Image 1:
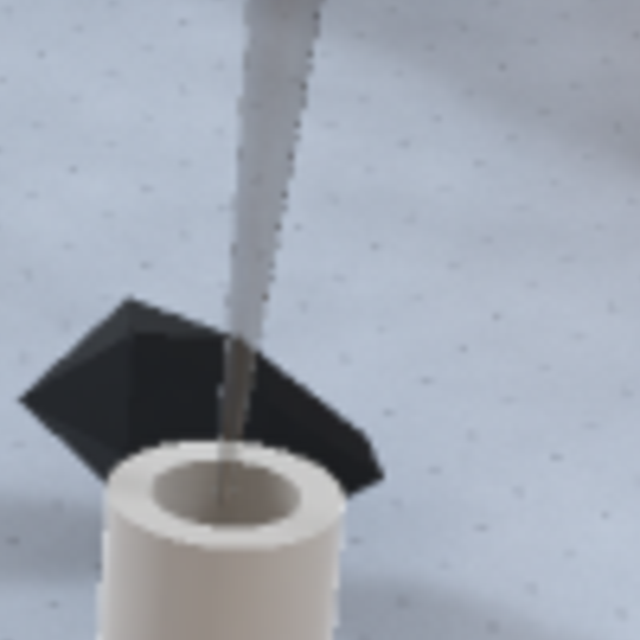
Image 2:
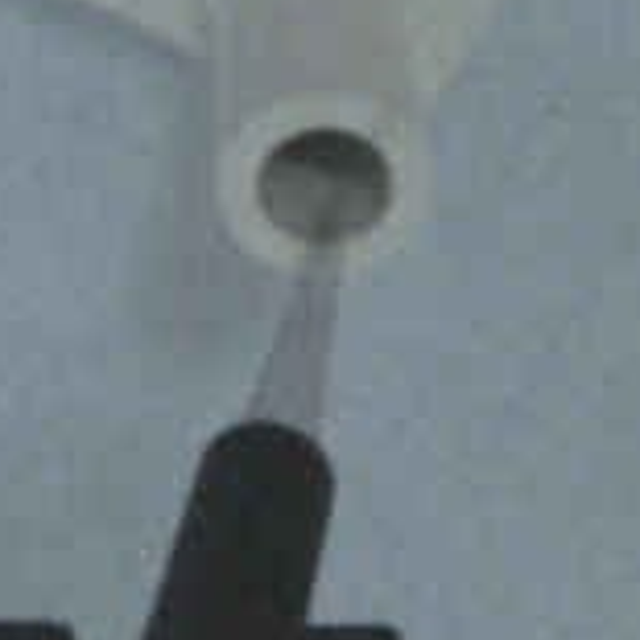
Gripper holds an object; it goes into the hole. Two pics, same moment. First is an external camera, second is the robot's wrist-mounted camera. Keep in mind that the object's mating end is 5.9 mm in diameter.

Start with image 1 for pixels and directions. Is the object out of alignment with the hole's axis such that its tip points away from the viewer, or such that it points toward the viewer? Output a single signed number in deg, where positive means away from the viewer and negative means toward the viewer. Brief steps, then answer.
Tip at (222, 500)
30 mm back along its center line: (269, 125)
If it were straight, that would be at (248, 144)
The difference has a component of 25.9 px away from the viewer
At about 5.12 px/mm, that's 25.9 / 5.12 = 5.1 mm
Its back end leans asin(5.1 / 30) = 10° that way, so its tip points toward the viewer
Final answer: -10
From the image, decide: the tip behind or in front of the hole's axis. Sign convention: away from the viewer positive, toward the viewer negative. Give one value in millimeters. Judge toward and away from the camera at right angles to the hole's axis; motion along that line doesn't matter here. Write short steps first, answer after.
Image 1: tip at (222, 500), hole at (225, 493)
Image 2: tip at (344, 192), hole at (324, 187)
Let g be the gap along the axis, d the offset away from image 1's camera, and s the offset to the right in image 1
s ≈ -0.2 mm
In image 1 it looks -0.5 mm out along the axis: 0.9 g + 0.44 d = -0.5
In image 2 it looks 1.6 mm across the axis (right is positive): -0.98 d + 0.18 s = 1.6
Solving: g = 0.3 mm, d = -1.7 mm
Final answer: -1.7
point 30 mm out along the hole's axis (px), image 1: (251, 138)
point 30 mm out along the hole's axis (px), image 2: (339, 393)
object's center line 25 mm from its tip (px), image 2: (304, 338)
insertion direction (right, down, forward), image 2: [0.00, -0.46, 0.89]
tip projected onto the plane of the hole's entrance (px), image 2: (343, 191)
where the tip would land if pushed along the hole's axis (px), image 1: (222, 503)
